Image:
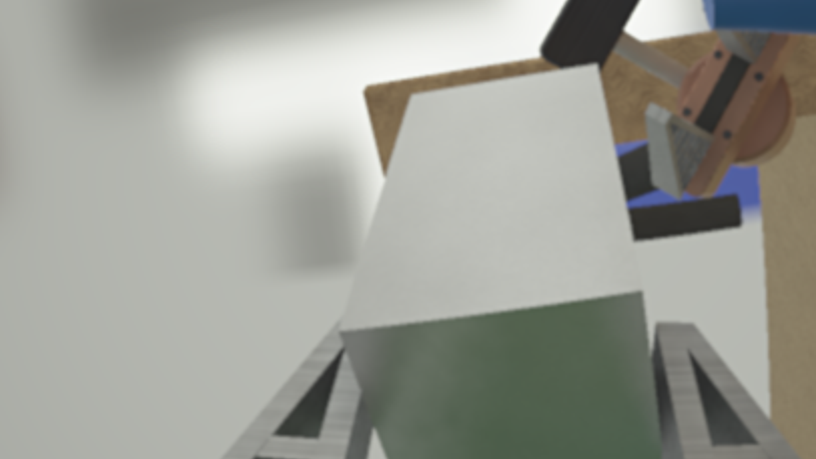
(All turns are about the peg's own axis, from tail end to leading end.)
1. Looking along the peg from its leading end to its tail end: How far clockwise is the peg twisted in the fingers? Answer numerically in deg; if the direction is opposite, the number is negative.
11

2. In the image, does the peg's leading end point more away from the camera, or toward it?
away

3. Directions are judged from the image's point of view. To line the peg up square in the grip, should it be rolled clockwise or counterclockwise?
clockwise

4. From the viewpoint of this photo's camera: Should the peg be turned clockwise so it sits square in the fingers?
yes
